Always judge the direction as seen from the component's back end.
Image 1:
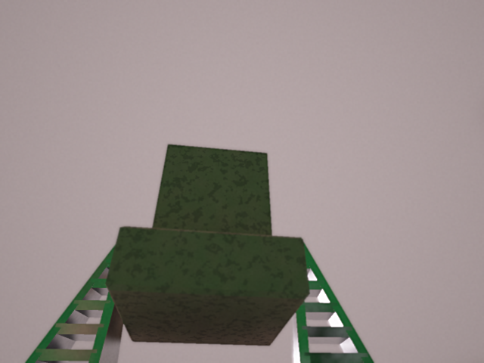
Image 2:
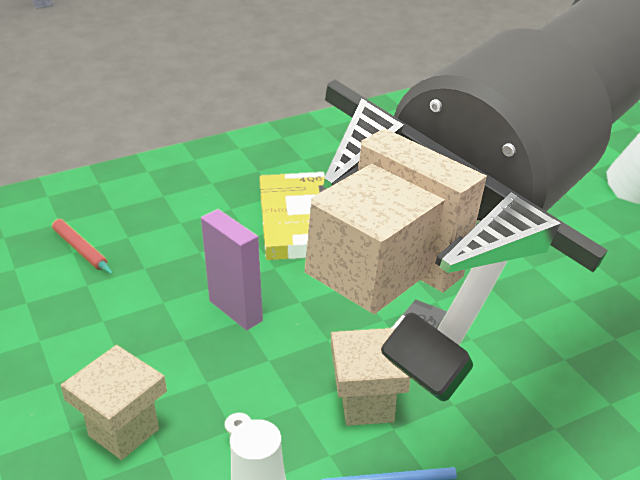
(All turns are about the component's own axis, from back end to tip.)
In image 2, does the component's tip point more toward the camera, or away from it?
Toward
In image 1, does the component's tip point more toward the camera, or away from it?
Away
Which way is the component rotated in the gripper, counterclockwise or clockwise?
Clockwise
